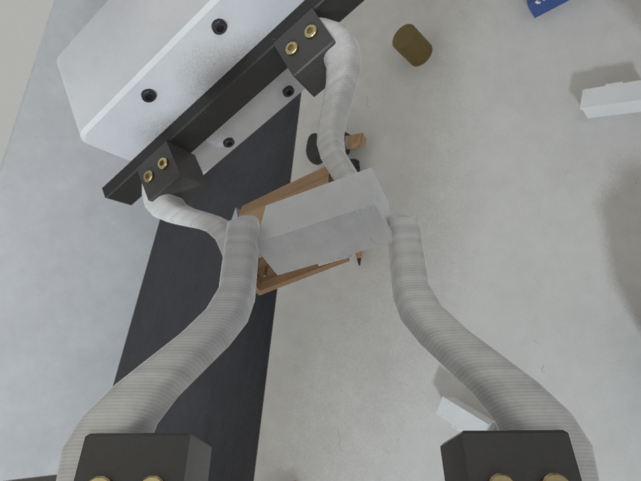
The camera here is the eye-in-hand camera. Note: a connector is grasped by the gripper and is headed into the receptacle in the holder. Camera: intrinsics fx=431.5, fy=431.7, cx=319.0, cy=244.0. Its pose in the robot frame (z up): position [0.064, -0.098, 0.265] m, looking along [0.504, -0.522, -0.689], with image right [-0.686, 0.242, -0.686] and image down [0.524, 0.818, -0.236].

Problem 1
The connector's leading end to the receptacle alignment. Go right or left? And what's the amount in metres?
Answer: left, 0.0078 m
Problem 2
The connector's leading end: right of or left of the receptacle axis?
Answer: right
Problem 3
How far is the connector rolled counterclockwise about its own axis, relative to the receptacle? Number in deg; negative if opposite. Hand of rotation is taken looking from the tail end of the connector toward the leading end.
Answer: -4
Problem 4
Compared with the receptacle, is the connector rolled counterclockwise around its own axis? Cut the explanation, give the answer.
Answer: no
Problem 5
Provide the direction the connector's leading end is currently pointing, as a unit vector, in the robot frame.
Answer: [-0.06, -0.92, -0.38]
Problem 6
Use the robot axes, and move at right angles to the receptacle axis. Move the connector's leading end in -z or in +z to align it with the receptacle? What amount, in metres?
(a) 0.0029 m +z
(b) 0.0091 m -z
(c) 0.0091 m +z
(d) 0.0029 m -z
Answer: b
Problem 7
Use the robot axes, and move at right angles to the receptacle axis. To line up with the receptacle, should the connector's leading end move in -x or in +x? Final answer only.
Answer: +x
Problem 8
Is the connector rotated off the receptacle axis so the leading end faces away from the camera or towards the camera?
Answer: towards
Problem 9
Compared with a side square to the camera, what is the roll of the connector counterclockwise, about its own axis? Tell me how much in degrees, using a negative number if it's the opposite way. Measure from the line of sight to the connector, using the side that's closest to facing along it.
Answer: 31
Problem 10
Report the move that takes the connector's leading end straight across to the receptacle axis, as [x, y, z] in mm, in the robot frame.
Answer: [27.0, 4.1, -9.1]
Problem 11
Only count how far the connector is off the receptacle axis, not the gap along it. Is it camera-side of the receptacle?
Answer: Yes.
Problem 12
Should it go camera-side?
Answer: No.
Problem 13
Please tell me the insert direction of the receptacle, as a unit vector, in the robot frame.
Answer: [0.00, -0.91, -0.41]
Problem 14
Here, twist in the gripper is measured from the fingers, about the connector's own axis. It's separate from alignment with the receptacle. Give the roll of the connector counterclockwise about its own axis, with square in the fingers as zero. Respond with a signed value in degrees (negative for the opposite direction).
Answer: 26
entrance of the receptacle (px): [288, 263]
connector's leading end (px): [326, 203]
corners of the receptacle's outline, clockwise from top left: [238, 266], [320, 232], [340, 260], [260, 290]
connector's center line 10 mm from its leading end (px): [323, 230]
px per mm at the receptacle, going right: 3.4
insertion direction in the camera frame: [0.06, -0.65, 0.76]
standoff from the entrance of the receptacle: 0.0060 m
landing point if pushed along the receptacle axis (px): [327, 189]
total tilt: 4 degrees
